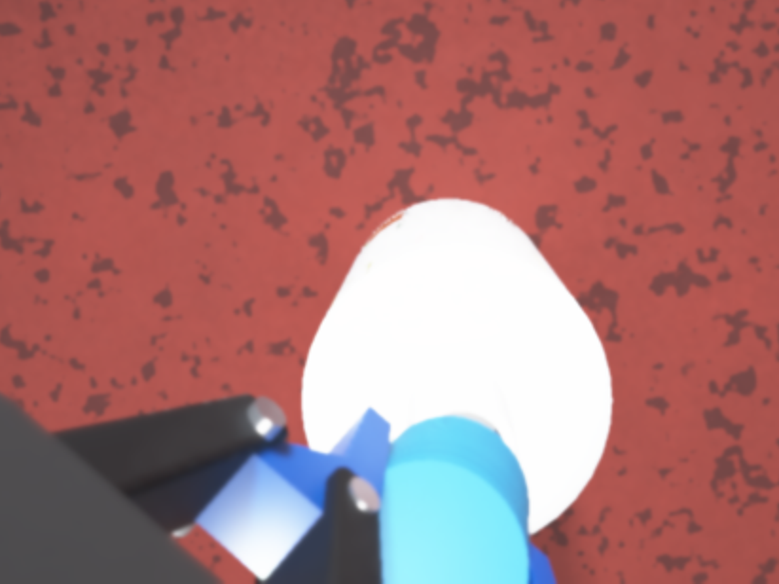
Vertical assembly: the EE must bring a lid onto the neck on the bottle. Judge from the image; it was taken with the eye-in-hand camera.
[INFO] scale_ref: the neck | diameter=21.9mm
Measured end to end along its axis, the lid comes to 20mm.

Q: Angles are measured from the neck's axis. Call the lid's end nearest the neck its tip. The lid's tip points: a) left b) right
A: b
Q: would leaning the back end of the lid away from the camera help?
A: yes
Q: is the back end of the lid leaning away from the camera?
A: no
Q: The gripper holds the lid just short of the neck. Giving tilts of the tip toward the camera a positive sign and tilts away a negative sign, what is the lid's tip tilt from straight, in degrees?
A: -7.1°
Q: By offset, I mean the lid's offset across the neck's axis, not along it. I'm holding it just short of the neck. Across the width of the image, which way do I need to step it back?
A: To the right.
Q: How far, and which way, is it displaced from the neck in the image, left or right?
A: 2.1 mm left
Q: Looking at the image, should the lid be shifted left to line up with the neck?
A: No
